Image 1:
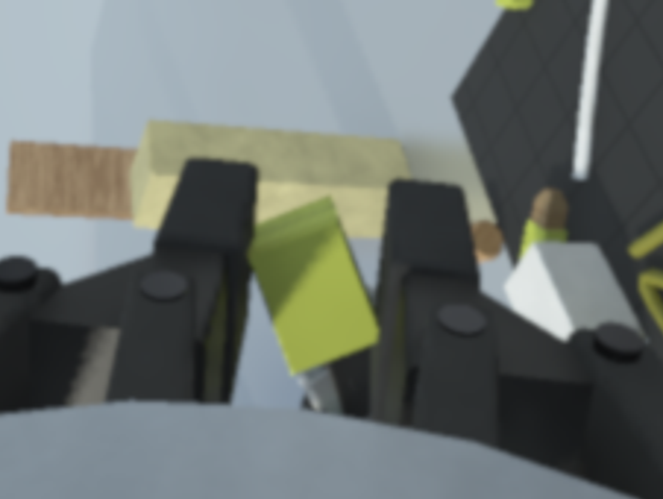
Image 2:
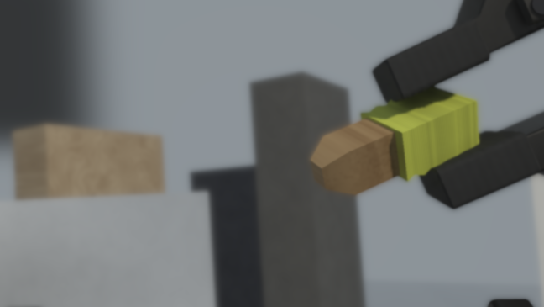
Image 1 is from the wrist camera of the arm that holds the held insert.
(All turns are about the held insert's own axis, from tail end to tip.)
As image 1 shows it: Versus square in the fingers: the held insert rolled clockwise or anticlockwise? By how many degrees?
Anticlockwise, 26.9 degrees
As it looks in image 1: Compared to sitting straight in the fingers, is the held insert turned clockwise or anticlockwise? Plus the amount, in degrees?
Anticlockwise, 26.9 degrees
